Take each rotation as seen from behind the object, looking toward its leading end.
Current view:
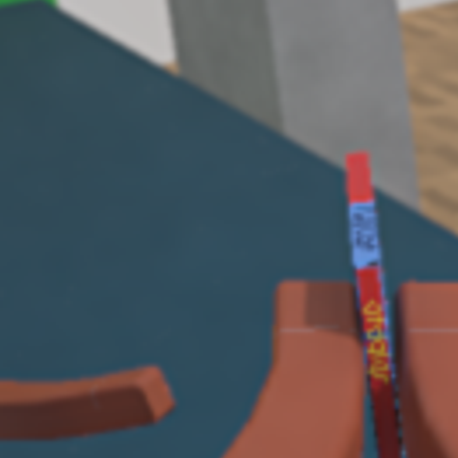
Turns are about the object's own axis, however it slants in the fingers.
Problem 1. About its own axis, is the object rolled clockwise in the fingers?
no
